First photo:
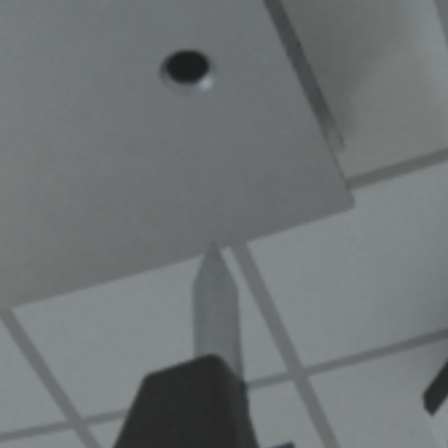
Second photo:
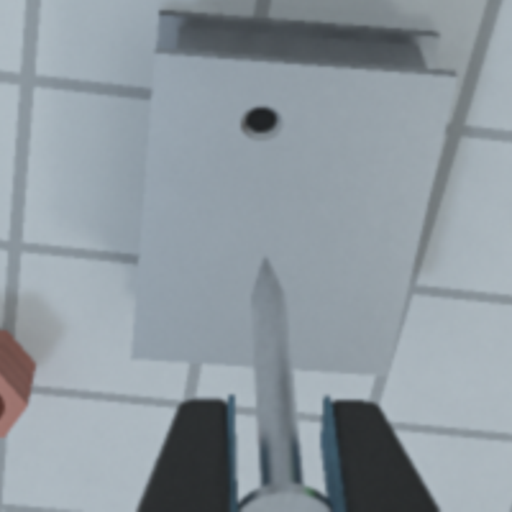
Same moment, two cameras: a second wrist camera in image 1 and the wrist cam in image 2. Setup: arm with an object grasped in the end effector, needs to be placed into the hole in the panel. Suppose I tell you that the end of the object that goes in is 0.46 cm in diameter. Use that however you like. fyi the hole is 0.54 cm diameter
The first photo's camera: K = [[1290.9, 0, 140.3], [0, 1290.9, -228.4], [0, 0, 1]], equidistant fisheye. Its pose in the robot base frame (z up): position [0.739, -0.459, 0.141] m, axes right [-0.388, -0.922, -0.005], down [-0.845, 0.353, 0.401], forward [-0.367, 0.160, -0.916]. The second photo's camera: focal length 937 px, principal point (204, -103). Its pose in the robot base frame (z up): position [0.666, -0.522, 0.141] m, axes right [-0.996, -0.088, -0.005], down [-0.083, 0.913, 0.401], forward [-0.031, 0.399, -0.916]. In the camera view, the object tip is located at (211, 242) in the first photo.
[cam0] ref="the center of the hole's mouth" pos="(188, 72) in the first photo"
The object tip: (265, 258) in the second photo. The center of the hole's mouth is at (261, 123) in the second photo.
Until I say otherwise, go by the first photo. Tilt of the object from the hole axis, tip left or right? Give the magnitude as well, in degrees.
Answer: 0°
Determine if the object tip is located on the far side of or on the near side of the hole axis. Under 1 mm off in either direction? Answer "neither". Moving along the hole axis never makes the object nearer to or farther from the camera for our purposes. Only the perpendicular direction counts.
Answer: Near side
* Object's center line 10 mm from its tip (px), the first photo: (215, 313)
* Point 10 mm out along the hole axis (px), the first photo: (190, 123)
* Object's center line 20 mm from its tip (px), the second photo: (275, 390)
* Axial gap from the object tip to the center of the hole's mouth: 32 mm
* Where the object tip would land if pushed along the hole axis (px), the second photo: (255, 111)
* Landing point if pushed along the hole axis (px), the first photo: (201, 58)
